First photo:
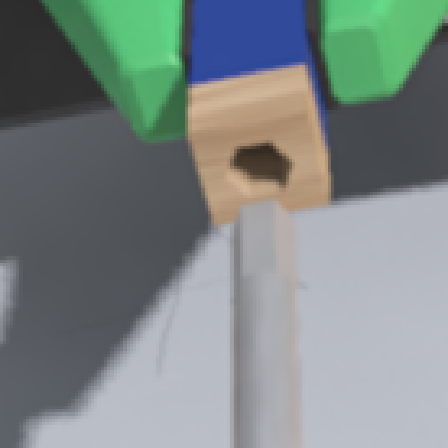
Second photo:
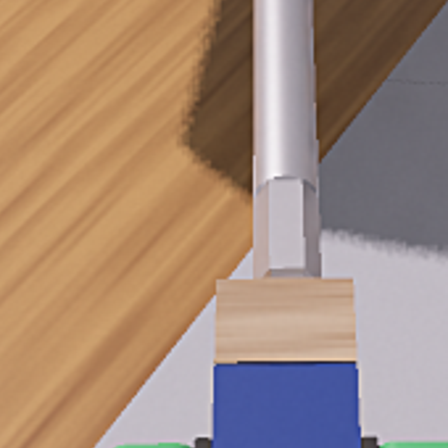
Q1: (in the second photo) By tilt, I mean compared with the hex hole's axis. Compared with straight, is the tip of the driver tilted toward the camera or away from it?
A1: The tip is tilted 2° toward the camera.

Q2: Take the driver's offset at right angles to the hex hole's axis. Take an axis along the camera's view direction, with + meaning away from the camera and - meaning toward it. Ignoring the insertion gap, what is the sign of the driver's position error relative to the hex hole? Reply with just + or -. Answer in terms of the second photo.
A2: +

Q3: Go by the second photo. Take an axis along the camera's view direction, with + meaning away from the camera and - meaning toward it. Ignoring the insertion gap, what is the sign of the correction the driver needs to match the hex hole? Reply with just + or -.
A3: -
